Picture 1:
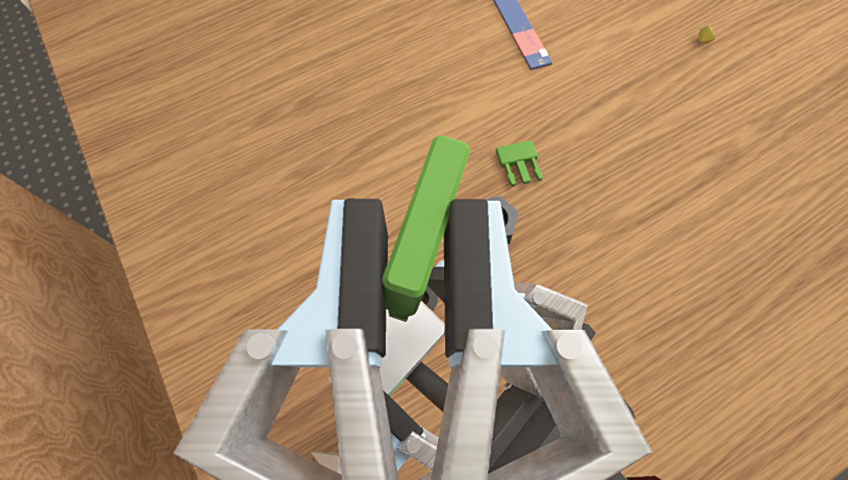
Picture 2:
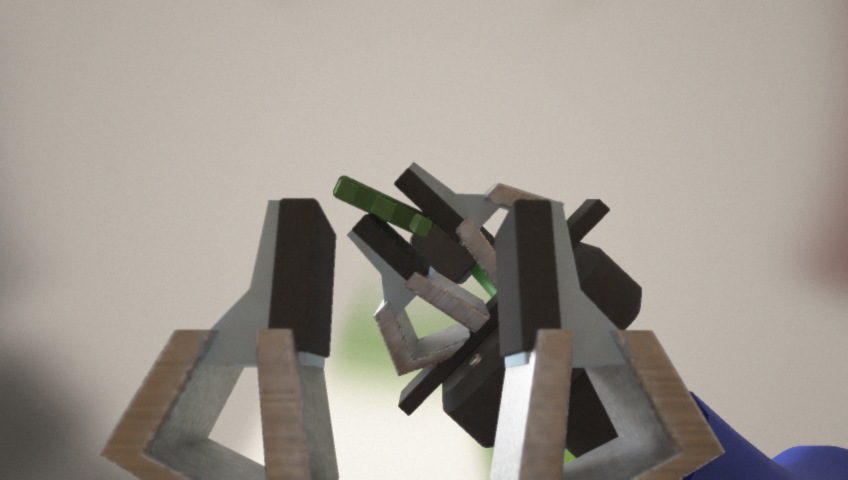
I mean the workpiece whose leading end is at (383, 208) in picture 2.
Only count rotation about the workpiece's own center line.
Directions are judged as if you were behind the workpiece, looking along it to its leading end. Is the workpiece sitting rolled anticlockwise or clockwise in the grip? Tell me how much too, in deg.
18° clockwise

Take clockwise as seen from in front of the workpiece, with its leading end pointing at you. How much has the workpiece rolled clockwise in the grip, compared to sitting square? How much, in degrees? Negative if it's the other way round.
-18

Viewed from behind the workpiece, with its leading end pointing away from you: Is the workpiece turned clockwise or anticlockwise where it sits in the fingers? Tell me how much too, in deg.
18° clockwise
